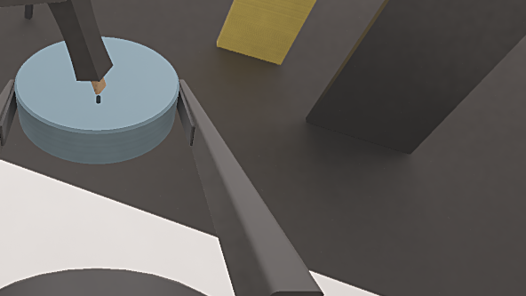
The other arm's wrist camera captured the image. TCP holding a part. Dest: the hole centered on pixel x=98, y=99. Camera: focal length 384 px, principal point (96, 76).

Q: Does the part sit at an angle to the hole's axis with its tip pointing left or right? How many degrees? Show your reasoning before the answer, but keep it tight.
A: Tip at (101, 89)
20 mm back along its center line: (77, 21)
If it were straight, that would be at (101, 22)
The difference has a component of 24.8 px left
At about 4.18 px/mm, that's 24.8 / 4.18 = 5.9 mm
Its back end leans asin(5.9 / 20) = 17° that way, so its tip points right
=> 17 degrees right
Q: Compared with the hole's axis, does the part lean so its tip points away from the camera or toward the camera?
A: toward
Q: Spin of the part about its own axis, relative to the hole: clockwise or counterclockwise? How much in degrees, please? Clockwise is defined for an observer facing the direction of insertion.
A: 29 degrees clockwise
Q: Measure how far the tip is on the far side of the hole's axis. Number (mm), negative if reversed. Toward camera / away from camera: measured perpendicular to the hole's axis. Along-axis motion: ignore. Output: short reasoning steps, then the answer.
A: Tip at (101, 89), hole at (98, 99)
Gap along the axis ≈ 29.6 mm
Pushed straight in, it lands at (100, 166)
Its miss has a component of 66.0 px toward the camera
Scale that way ≈ 1.99 px/mm
Offset = 66.0 / 1.99 = 33.2 mm
=> -33.2
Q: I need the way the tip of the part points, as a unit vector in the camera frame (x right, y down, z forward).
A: [0.30, 0.84, 0.46]
